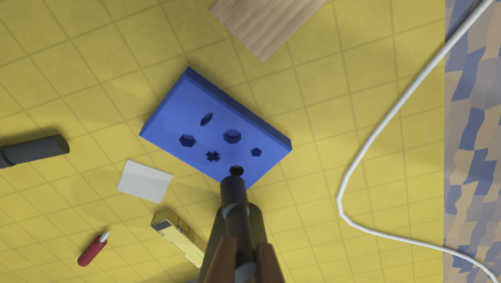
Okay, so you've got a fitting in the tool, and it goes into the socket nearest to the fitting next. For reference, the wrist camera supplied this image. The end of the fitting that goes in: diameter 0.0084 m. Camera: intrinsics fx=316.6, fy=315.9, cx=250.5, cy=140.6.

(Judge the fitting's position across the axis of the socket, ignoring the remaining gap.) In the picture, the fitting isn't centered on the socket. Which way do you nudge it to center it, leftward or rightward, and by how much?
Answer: Rightward, 2.7 mm

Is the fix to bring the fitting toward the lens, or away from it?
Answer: Away from the lens, 5.4 mm.

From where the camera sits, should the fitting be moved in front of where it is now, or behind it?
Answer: behind

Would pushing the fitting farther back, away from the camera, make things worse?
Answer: No

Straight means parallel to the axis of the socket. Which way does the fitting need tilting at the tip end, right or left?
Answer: Right

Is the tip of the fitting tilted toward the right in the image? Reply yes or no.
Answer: no

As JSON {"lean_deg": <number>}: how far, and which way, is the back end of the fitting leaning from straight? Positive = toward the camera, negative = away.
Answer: {"lean_deg": 7.5}

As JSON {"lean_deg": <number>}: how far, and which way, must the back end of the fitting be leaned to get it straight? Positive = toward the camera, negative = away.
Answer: {"lean_deg": -7.5}

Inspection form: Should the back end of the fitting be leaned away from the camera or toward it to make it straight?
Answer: The back end should be leaned 7.5° away from the camera.
